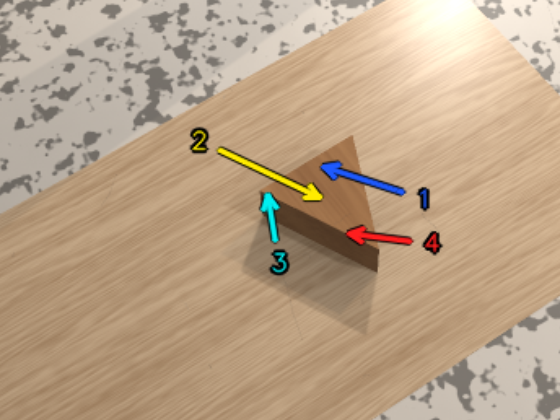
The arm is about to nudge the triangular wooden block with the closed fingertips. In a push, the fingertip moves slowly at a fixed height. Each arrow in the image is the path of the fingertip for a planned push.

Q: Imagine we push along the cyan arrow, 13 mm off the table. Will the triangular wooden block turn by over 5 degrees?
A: Yes.
